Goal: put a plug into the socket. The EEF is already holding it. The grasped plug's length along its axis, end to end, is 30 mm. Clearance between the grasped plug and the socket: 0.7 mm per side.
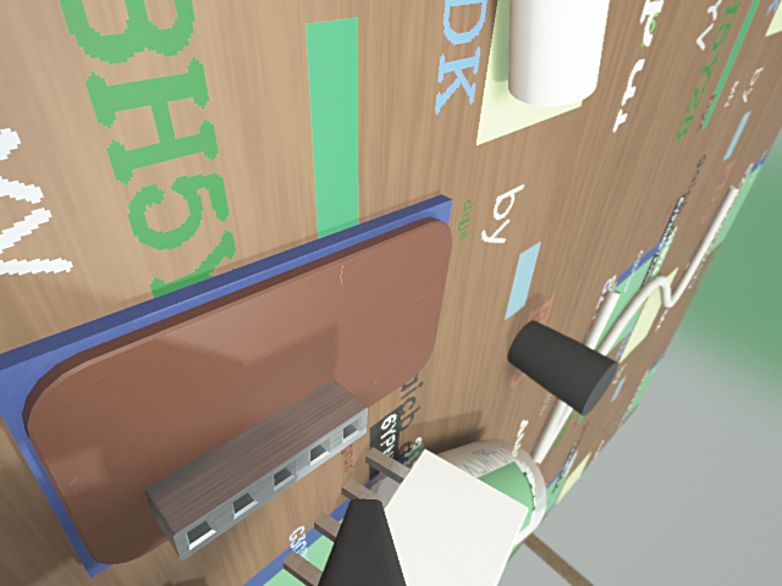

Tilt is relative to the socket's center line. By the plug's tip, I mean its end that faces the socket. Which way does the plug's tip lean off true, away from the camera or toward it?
Toward
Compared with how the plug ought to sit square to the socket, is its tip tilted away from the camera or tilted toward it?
Toward it
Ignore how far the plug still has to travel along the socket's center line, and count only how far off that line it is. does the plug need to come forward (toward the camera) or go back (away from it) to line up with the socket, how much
forward, 3.5 mm
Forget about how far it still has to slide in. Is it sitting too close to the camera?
No
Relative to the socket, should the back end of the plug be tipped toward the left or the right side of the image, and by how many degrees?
Toward the left side, 13 degrees
